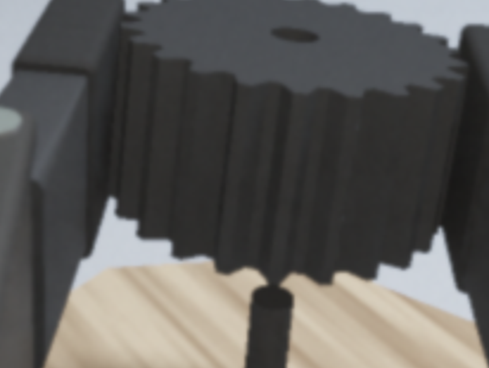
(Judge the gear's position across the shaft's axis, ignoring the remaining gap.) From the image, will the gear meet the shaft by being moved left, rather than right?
No
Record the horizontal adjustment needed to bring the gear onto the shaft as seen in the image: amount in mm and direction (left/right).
1.2 mm right
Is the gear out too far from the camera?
Yes
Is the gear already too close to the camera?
No
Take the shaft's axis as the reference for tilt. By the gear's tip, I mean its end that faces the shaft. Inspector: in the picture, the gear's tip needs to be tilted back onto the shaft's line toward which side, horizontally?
Right
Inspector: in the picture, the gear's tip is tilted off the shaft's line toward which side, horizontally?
Left
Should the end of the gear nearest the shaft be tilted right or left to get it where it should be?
right
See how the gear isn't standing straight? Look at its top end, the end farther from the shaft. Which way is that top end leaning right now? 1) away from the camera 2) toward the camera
1
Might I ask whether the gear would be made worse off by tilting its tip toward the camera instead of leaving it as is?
Yes
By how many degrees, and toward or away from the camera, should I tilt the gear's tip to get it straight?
3 degrees, away from the camera.
